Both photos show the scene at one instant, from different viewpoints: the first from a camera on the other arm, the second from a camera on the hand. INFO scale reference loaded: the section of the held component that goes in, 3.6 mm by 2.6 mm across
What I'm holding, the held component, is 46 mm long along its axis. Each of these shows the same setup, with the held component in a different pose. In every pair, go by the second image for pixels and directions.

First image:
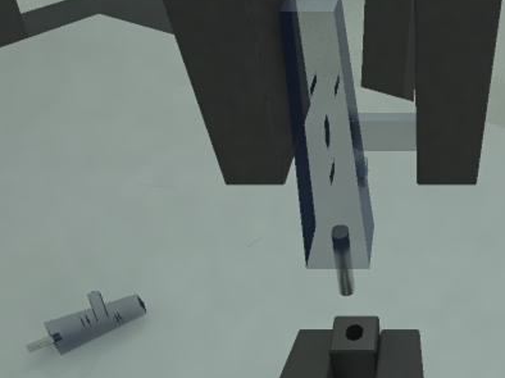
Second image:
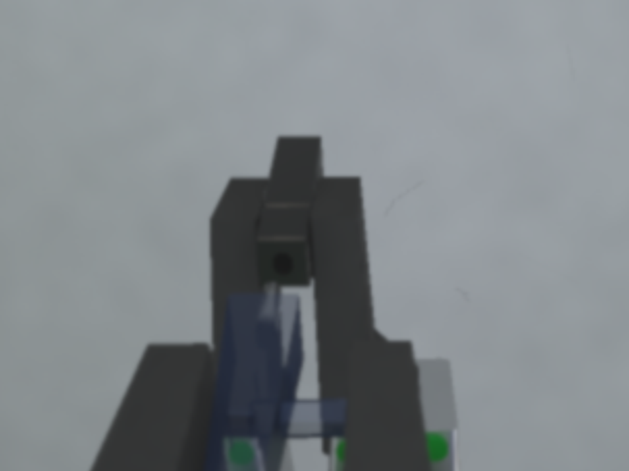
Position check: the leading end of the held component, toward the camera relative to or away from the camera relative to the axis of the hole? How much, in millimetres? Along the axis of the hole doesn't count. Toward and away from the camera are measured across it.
1 mm toward
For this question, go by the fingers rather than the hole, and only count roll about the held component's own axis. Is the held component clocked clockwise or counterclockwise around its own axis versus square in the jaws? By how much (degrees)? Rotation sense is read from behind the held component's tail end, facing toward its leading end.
0 degrees
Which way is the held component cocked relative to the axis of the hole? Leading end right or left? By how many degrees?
0 degrees
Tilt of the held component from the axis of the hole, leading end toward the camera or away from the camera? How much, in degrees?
0 degrees
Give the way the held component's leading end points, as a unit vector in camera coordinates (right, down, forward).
[-0.03, -0.55, 0.83]
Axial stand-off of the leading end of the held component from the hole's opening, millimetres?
9 mm

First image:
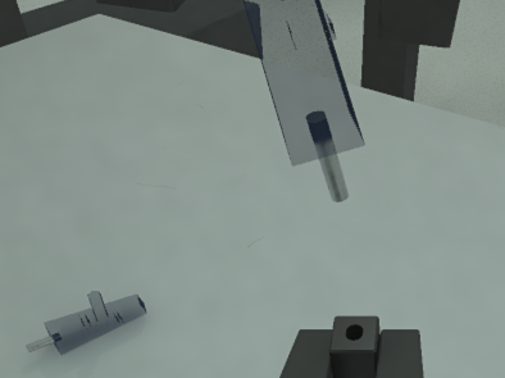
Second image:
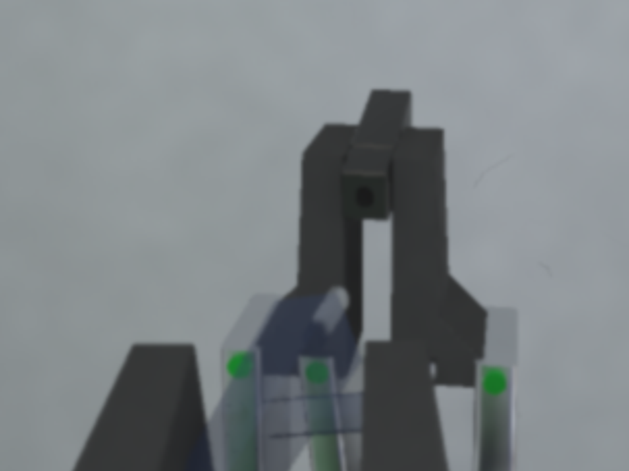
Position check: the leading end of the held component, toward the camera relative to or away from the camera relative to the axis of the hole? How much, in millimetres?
1 mm away
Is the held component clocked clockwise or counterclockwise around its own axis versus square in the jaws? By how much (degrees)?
17 degrees counterclockwise
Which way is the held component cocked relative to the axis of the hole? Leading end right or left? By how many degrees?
9 degrees right
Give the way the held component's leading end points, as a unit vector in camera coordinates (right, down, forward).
[0.25, -0.53, 0.81]
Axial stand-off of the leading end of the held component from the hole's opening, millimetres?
30 mm

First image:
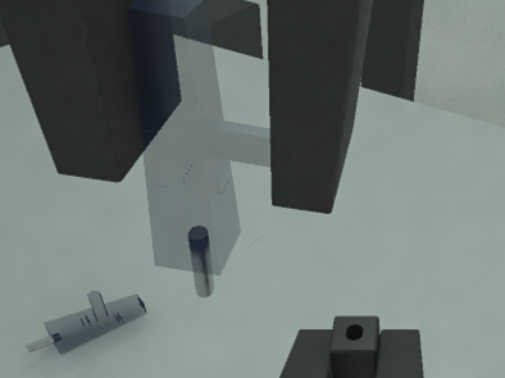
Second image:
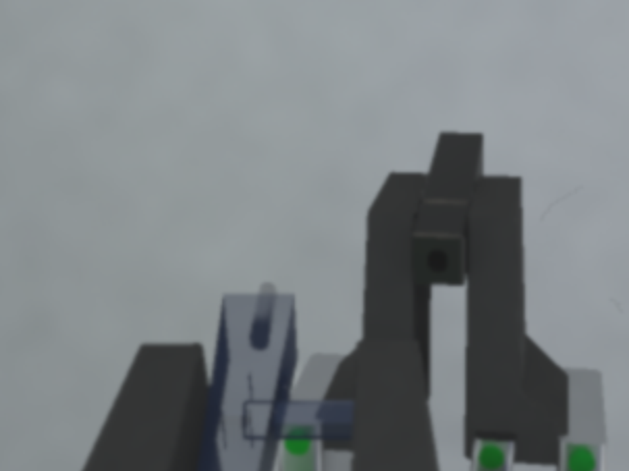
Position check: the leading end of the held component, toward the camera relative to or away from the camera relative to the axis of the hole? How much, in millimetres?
9 mm away
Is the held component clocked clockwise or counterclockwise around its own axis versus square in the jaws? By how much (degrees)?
1 degree clockwise
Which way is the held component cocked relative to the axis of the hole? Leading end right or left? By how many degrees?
9 degrees left
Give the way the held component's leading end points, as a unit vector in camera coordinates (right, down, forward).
[-0.03, -0.55, 0.83]
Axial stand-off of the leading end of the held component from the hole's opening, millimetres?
10 mm

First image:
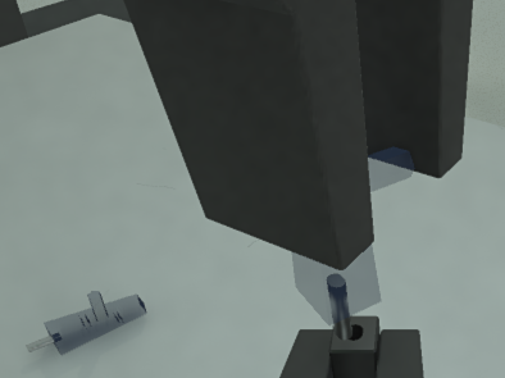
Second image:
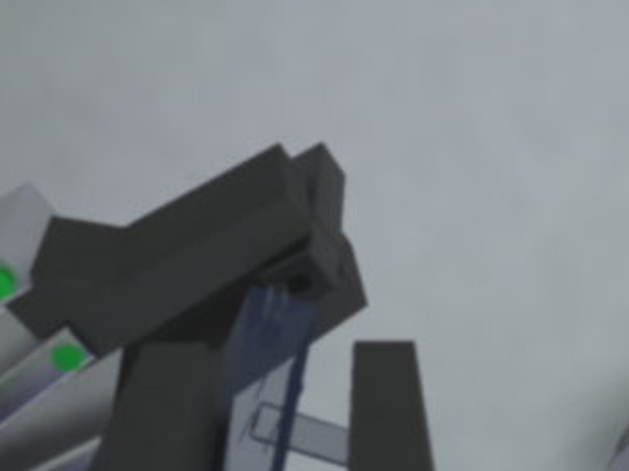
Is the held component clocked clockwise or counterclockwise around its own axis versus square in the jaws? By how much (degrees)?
24 degrees clockwise
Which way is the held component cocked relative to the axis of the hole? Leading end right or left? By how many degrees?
0 degrees
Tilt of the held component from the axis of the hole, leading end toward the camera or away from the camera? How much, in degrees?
0 degrees
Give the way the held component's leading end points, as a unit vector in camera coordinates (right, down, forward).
[-0.03, -0.55, 0.83]
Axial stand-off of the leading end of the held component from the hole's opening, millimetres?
2 mm

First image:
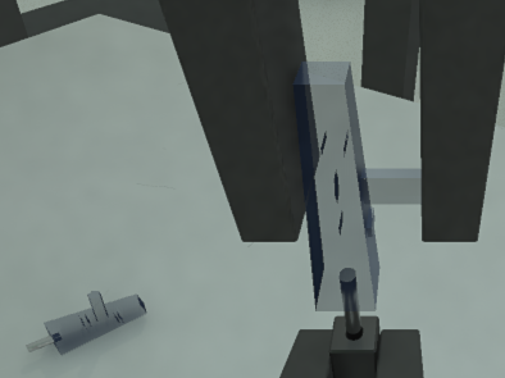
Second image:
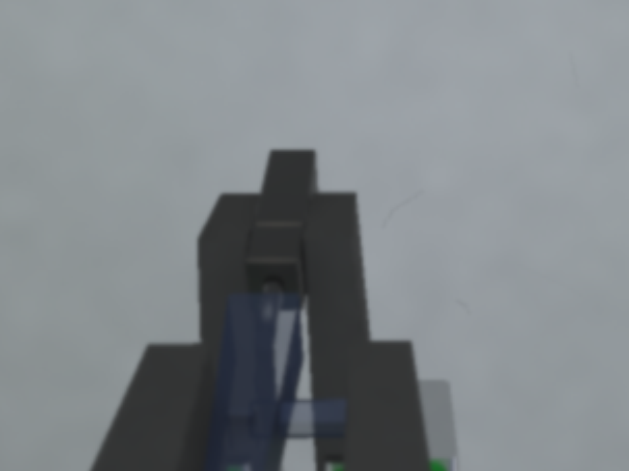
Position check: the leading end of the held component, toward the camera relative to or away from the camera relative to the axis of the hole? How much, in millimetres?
0 mm
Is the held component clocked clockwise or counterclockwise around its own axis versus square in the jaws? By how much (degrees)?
0 degrees
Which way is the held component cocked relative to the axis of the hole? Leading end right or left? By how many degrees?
0 degrees
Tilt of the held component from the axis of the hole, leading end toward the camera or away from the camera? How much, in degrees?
0 degrees
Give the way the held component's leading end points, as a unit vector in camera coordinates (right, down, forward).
[-0.03, -0.55, 0.83]
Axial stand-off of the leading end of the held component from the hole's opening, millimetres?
1 mm

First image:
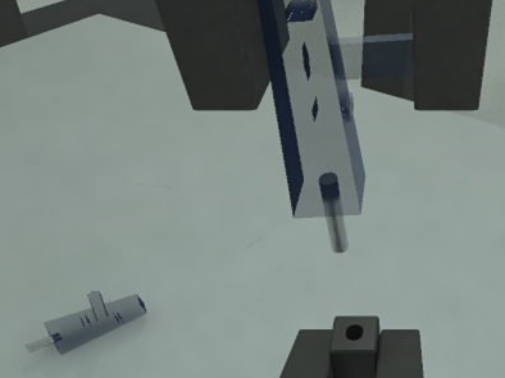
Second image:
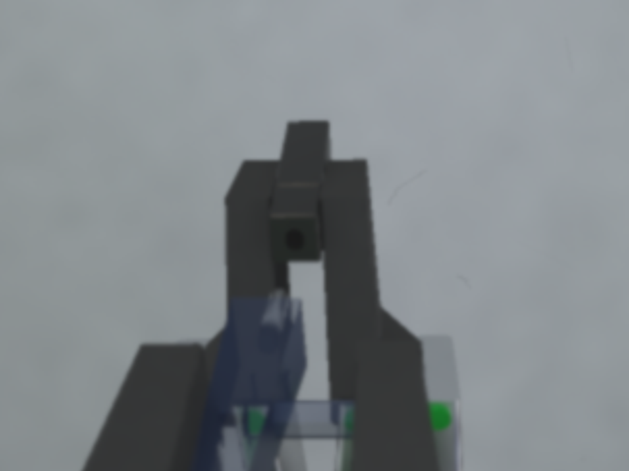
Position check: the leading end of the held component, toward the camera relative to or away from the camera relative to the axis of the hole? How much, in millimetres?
1 mm toward
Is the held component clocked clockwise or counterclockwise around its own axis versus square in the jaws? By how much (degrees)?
1 degree counterclockwise
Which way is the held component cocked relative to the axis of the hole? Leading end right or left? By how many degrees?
4 degrees right
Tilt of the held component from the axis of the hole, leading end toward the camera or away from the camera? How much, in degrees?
2 degrees away
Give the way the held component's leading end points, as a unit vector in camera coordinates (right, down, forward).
[0.02, -0.52, 0.86]
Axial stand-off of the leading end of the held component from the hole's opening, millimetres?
19 mm
